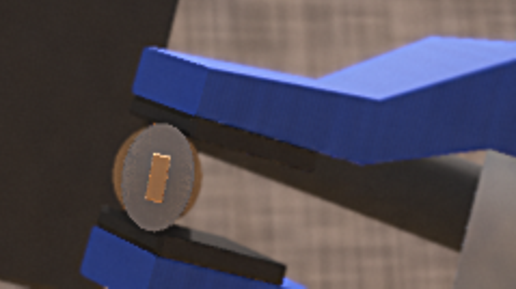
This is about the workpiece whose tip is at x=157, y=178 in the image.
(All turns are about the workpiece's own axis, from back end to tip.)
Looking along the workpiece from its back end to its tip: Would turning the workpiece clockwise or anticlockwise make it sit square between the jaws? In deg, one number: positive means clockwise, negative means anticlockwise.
-5
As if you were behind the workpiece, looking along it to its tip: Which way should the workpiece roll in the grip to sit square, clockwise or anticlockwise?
Anticlockwise
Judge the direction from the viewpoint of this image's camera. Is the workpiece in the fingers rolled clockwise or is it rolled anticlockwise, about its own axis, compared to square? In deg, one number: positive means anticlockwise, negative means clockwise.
+5
